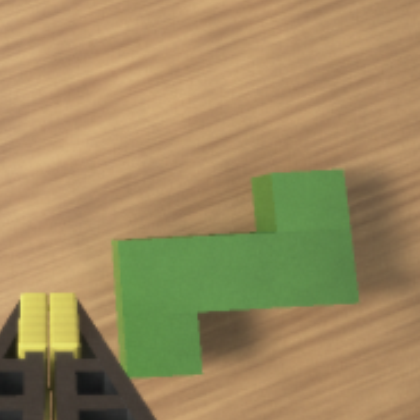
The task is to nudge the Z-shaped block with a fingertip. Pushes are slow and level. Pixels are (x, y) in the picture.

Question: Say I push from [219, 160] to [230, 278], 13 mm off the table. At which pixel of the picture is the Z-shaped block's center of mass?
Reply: [228, 269]

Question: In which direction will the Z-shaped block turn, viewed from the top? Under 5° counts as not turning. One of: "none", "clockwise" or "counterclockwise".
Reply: none
